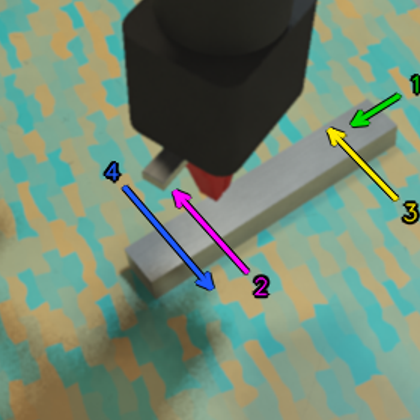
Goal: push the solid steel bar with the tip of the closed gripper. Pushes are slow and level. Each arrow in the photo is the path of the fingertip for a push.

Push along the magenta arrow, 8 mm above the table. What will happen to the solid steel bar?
It slides, and turns clockwise by about 35° (seen from above).
